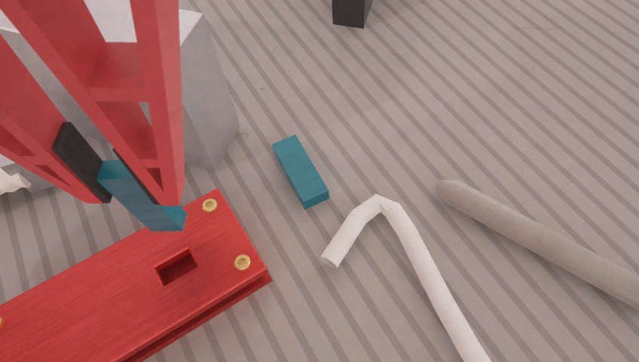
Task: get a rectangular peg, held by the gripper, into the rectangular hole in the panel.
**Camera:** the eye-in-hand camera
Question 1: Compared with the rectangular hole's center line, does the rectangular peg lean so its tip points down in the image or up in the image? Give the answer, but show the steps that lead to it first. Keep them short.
Tip at (169, 222)
20 mm back along its center line: (135, 187)
If it were straight, that would be at (143, 189)
The difference has a component of 2.6 px up in the image
At about 3.4 px/mm, that's 2.6 / 3.4 = 0.8 mm
Its rear end leans asin(0.8 / 20) = 2° that way, so its tip points down in the image
So: down
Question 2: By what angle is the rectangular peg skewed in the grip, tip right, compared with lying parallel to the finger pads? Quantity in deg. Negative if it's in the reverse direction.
8
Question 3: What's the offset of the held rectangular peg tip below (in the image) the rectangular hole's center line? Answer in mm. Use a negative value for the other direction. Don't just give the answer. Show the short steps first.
Tip at (169, 222), rectangular hole at (175, 266)
Gap along the axis ≈ 12.2 mm
Pushed straight in, it lands at (182, 239)
Its miss has a component of 27.7 px up in the image
Scale that way ≈ 3.0 px/mm
Offset = 27.7 / 3.0 = 9.2 mm
So: -9.2
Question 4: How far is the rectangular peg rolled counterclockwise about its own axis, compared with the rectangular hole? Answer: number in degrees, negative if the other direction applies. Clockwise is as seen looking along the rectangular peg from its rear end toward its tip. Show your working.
Across its tip, its midline runs from (167, 231) to (171, 214)
Matched to the rectangular hole, that would run from (173, 229) to (166, 216)
So it's rolled about 35° clockwise
So: -35
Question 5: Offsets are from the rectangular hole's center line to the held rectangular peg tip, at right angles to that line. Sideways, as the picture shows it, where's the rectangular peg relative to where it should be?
Too far right
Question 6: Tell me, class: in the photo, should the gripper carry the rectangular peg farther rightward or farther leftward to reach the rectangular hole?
It should carry it farther leftward.
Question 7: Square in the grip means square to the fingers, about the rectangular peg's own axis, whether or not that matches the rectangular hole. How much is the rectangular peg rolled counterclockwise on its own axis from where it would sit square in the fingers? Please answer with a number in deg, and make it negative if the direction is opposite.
0
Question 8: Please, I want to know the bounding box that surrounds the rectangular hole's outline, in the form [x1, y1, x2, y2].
[154, 248, 197, 286]
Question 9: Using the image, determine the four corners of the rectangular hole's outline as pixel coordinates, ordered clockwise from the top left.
(154, 267), (187, 248), (197, 266), (162, 286)
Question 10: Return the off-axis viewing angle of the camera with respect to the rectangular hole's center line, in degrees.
29 deg
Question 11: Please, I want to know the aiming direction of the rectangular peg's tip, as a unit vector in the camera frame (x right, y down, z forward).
[0.16, 0.54, 0.82]
